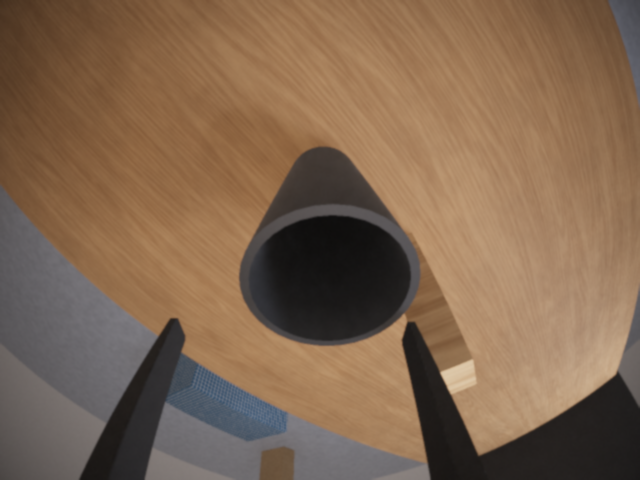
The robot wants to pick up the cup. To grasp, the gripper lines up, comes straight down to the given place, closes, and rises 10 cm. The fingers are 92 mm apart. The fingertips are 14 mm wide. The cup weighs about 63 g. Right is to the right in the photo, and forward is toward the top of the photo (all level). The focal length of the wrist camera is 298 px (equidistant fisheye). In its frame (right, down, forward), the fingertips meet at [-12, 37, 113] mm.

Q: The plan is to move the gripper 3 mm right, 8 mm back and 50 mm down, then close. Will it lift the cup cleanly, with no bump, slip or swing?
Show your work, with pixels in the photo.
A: Open fingertips: [219, 271] and [385, 272]
Their height above the table: 66 mm
Way in: clear.
The fingers overlap it by 48 mm from their tips.
They only catch its edge, so the first finger pushes it aside.
Answer: No.

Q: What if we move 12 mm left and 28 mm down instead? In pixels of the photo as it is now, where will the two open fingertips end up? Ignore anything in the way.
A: [179, 284] and [367, 287]

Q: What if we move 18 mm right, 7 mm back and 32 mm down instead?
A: [239, 291] and [421, 290]

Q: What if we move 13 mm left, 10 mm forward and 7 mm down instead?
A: [154, 298] and [373, 303]

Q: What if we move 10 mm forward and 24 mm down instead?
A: [192, 273] and [396, 274]
